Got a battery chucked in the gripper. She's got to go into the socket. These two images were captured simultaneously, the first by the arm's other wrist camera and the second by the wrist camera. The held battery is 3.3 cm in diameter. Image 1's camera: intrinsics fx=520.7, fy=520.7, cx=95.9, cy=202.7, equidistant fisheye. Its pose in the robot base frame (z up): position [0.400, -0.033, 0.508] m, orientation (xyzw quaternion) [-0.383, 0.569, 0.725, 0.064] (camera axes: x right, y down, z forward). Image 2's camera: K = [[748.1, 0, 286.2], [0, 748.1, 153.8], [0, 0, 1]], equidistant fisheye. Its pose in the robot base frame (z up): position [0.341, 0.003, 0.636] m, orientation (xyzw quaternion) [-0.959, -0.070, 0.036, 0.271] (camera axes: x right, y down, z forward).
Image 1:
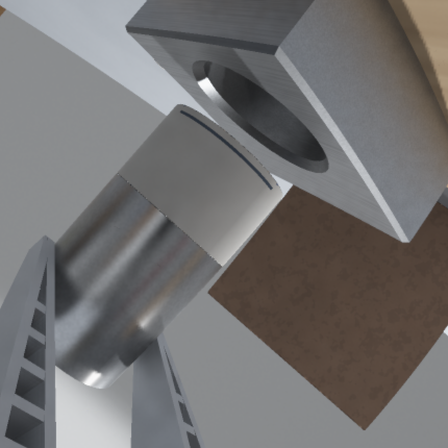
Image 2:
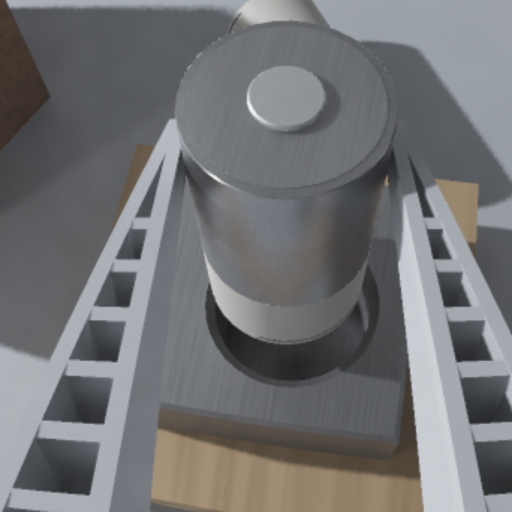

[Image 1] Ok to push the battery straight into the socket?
Not yet. Swing the battery's back end 2.3° right, pivoting on its tip. Move the battery 3 mm toward the camera. Then slide it straight in.
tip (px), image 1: (230, 150)
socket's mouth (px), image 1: (259, 118)
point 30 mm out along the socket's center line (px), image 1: (178, 219)
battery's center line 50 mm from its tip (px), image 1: (89, 308)
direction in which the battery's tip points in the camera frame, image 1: [0.66, -0.75, -0.08]
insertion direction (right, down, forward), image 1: [0.63, -0.78, -0.06]
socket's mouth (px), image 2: (292, 302)
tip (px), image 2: (286, 272)
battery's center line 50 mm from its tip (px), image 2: (286, 142)
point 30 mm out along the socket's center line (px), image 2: (288, 248)
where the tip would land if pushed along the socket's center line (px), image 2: (288, 289)
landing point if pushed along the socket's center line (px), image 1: (254, 119)
